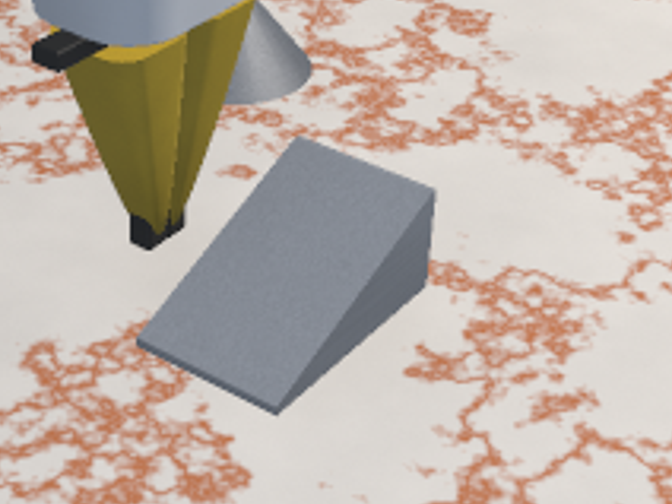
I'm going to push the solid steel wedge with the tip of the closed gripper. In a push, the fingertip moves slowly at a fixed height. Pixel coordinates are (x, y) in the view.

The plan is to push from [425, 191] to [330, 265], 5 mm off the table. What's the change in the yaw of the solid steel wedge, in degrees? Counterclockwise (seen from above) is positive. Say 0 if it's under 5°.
0
